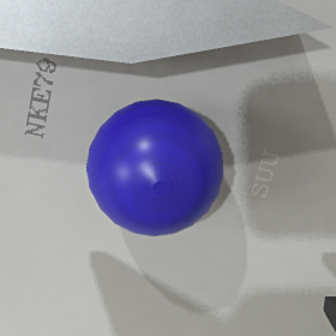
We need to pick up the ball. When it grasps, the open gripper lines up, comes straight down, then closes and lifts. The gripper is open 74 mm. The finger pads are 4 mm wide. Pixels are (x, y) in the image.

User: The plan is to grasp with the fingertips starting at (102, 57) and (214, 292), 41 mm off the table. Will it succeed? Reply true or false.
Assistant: false
